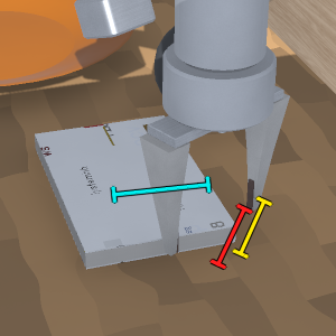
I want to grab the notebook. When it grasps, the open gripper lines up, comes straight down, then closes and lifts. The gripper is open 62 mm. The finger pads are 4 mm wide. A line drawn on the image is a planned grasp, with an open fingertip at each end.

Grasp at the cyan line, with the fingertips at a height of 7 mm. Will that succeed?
No.
